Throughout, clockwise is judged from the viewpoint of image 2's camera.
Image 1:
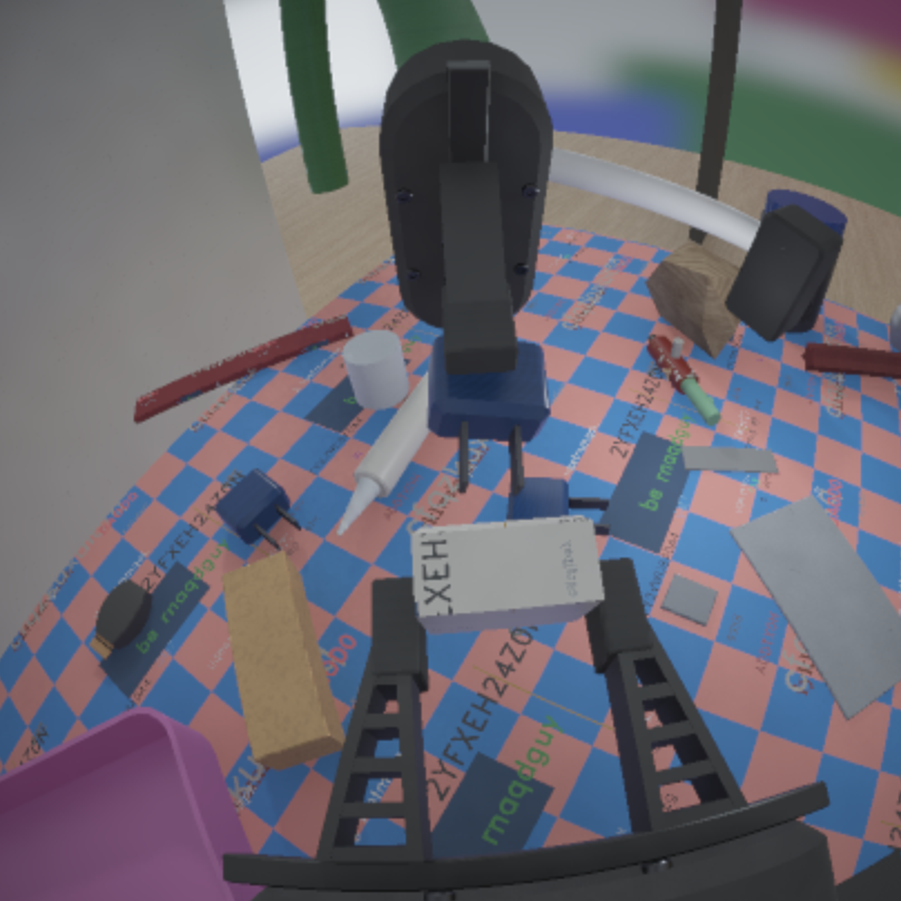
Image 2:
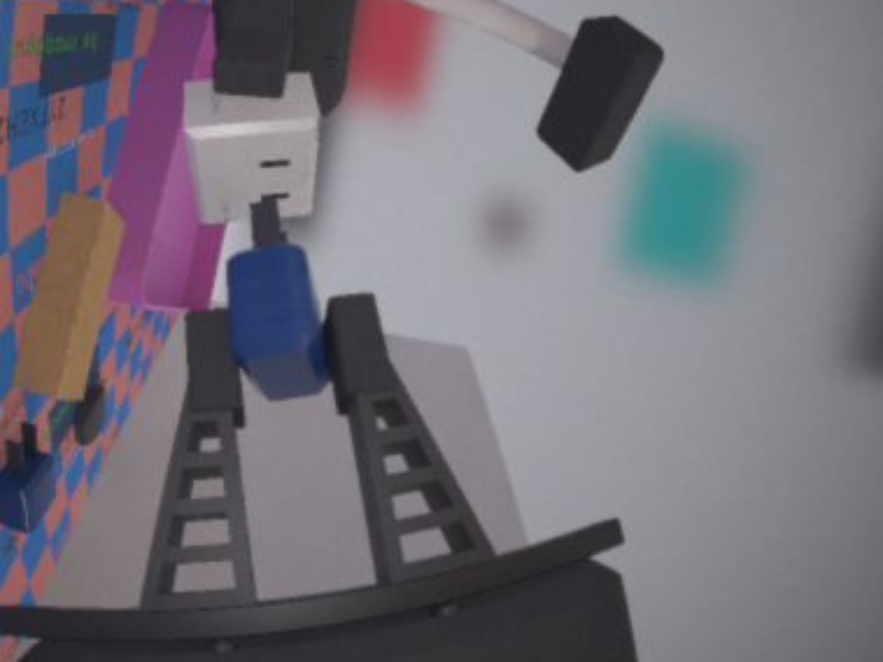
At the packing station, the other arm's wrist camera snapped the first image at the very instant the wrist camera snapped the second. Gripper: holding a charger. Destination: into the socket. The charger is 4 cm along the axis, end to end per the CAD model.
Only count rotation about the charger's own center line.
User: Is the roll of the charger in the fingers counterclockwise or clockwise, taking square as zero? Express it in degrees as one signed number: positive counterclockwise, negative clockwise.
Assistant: 11
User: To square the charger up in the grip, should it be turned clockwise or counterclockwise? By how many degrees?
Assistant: 11° clockwise
